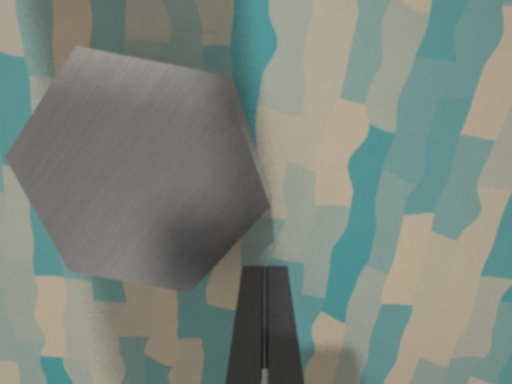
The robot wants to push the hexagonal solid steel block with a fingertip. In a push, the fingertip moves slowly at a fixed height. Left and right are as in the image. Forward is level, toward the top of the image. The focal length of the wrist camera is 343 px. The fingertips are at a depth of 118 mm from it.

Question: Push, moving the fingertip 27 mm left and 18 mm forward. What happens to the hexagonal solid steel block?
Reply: It slides, and turns clockwise by about 10° (seen from above).

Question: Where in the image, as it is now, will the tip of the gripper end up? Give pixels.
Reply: (184, 239)

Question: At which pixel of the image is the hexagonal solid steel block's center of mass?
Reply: (151, 172)

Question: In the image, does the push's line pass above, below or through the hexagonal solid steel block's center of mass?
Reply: Below it
